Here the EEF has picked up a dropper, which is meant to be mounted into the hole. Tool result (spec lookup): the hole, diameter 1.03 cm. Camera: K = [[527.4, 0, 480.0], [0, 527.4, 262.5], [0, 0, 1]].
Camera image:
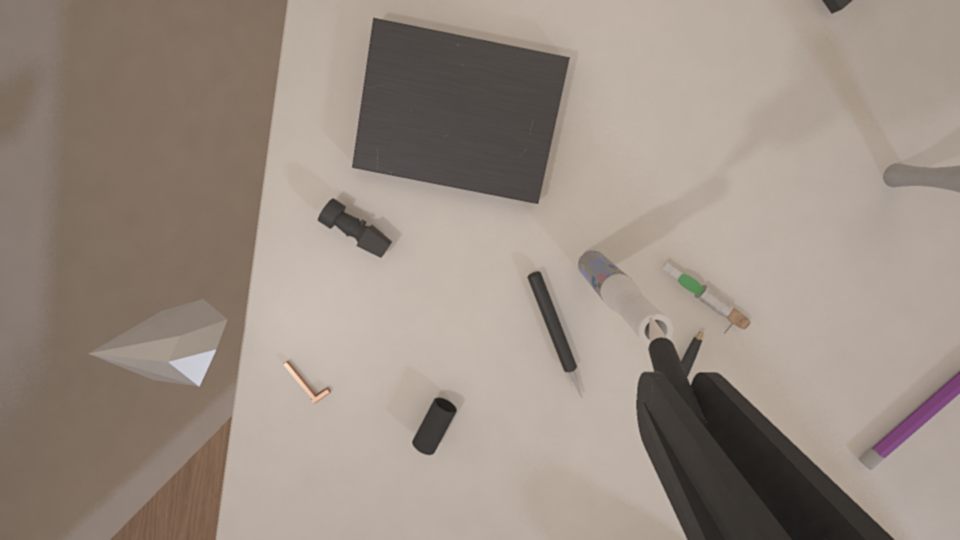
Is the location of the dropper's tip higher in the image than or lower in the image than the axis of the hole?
higher
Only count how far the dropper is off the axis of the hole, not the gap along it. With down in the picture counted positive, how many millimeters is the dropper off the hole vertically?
-6 mm
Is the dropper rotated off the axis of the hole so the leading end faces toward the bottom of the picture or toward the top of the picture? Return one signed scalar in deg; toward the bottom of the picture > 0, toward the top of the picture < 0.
-1.0
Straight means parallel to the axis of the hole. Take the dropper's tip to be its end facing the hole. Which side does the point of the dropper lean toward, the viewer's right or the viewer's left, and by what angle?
The viewer's right, 10.8°
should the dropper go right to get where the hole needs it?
yes
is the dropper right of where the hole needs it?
no
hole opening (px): (656, 330)
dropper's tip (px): (651, 318)
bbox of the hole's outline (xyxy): [644, 319, 667, 341]
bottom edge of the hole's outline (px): (655, 341)
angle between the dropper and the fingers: 10.9°
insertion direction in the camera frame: [0.01, -0.20, 0.98]
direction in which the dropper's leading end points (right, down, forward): [0.20, -0.21, 0.96]
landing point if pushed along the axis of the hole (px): (649, 316)
